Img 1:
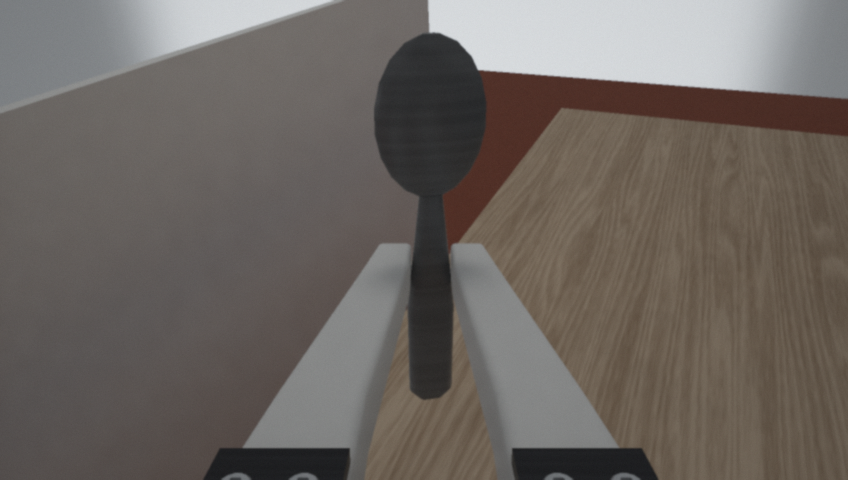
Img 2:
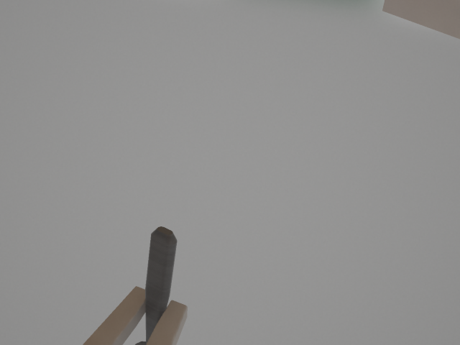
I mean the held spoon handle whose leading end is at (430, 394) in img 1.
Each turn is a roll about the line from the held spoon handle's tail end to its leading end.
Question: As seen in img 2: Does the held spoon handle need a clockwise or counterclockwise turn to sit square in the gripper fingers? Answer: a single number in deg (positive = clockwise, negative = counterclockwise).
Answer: -10
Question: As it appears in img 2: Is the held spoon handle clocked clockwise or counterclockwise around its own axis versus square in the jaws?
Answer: Clockwise
